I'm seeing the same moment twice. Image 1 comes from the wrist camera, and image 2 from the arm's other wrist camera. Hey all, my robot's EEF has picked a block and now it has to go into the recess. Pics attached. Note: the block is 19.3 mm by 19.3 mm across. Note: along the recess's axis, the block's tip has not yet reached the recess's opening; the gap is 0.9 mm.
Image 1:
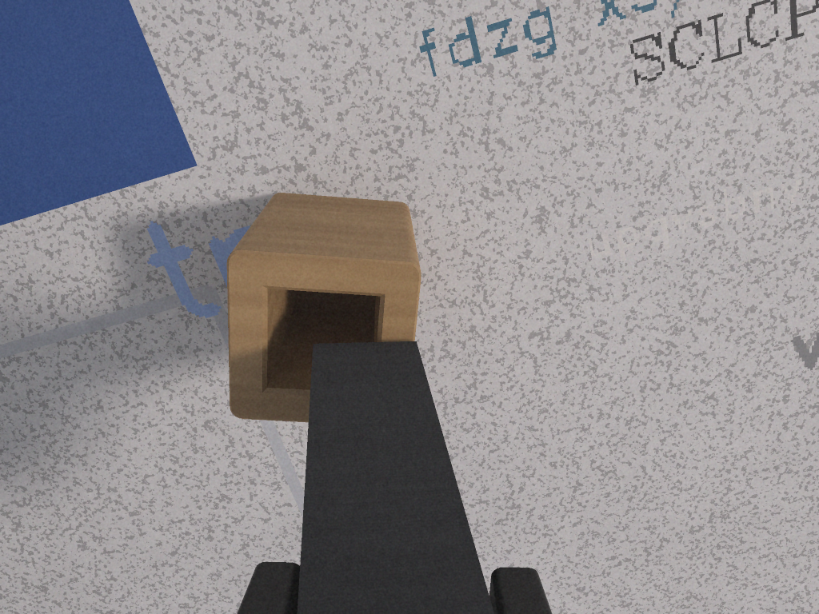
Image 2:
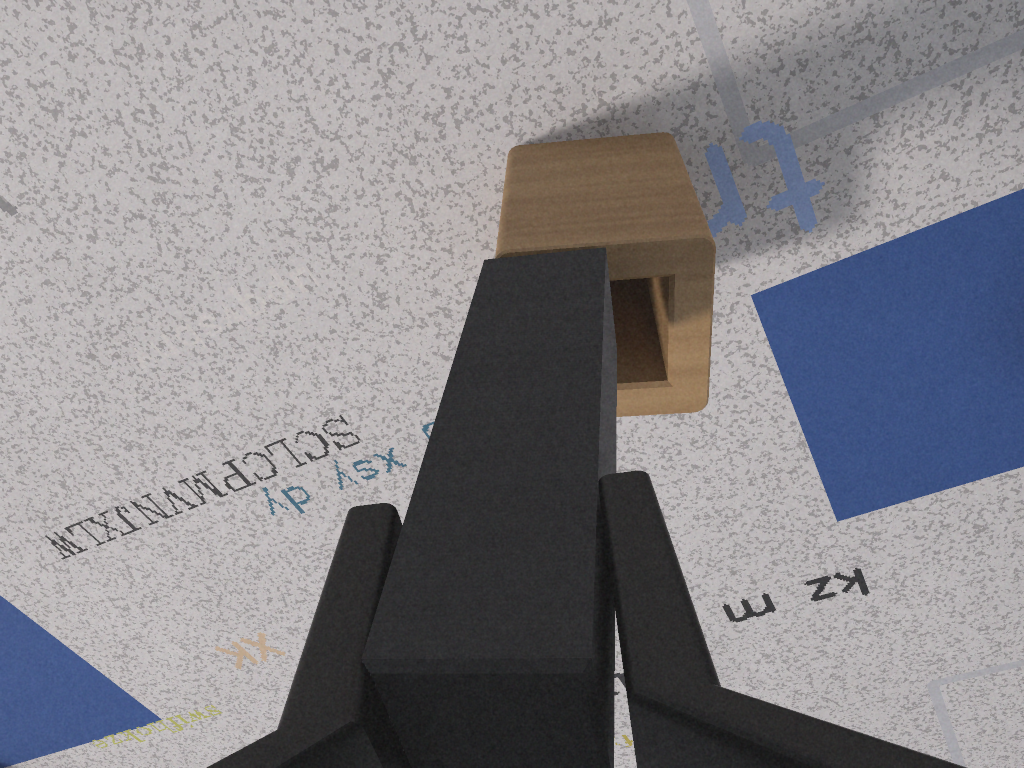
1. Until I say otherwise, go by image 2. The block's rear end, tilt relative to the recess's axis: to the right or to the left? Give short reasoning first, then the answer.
Tip at [552, 304]
50 mm back along its center line: [522, 524]
If it were straight, that would be at [554, 525]
The difference has a component of 32.0 px to the left
At about 8.82 px/mm, that's 32.0 / 8.82 = 3.6 mm
Its rear end leans asin(3.6 / 50) = 4° that way, so its tip points to the right
Answer: left
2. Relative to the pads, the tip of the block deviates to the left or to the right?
right
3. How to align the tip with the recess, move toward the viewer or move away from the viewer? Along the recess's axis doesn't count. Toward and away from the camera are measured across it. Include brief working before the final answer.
Image 2: tip at [552, 304], recess at [607, 337]
Image 1: tip at [364, 385], recess at [321, 344]
Let g be the gap along the axis, d the offset away from image 2's camera, and s the offset to the right in image 2
s ≈ -8.7 mm
In image 2 it looks -6.4 mm out along the axis: 0.54 g + 0.84 d + 0.05 s = -6.4
In image 1 it looks 6.2 mm out along the axis: 0.44 g - 0.89 d + 0.12 s = 6.2
Solving: g = 0.9 mm, d = -7.7 mm
Answer: away
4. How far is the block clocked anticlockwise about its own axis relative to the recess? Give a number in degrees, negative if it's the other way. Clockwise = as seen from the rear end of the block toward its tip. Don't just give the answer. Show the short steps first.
Across its tip, its midline runs from [500, 309] to [606, 299]
Matched to the recess, that would run from [500, 306] to [607, 302]
So it's rolled about 3° anticlockwise
Answer: 3
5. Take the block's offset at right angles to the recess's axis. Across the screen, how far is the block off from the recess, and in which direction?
8.7 mm to the left
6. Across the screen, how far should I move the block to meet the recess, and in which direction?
8.7 mm to the right
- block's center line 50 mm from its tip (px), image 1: [385, 590]
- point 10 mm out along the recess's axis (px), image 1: [317, 369]
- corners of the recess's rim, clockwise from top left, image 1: [266, 290], [380, 297], [372, 395], [266, 389]
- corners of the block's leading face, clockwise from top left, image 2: [491, 261], [601, 250], [611, 345], [509, 353]
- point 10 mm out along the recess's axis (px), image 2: [610, 370]
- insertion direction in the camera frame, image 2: [0.04, -0.58, 0.81]
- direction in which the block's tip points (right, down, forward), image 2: [0.11, -0.58, 0.81]
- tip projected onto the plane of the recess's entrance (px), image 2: [552, 301]
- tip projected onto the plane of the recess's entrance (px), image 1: [365, 383]
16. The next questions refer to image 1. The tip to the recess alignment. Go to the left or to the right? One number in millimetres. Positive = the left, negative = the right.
9.1
